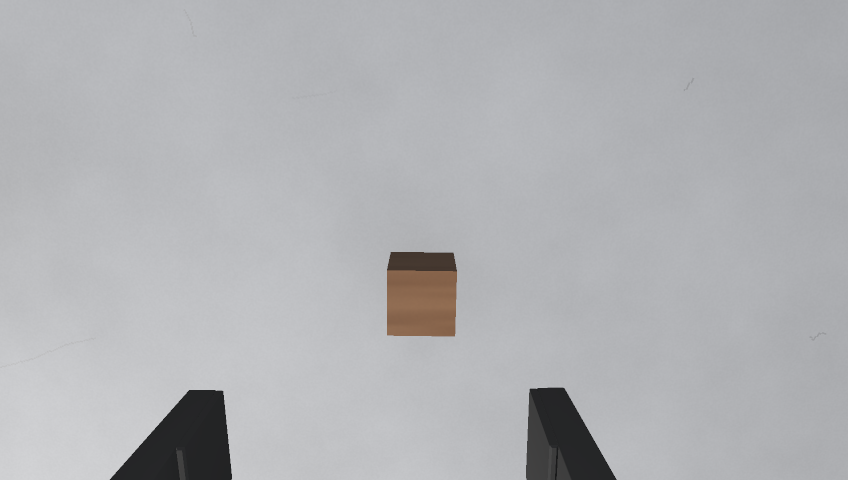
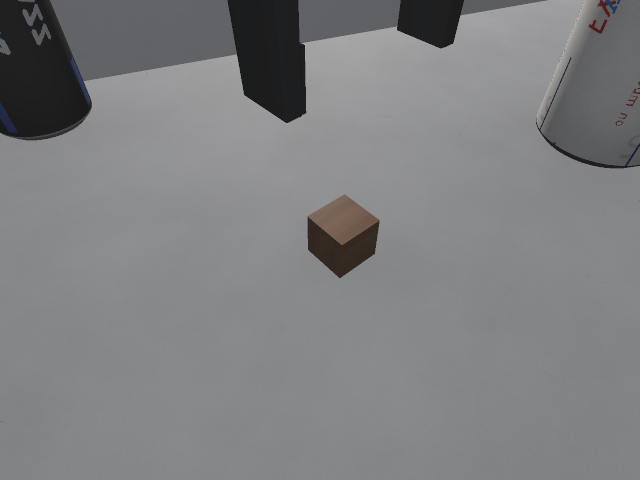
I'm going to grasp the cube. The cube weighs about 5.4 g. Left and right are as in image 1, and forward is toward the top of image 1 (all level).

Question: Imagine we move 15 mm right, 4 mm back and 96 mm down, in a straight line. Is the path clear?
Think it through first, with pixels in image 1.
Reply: Path of the gripper's tip: (377, 433) to (438, 293)
Height above the table: 80 mm to -17 mm
After 81 mm, a finger hits the table at (522, 334).
Answer: No
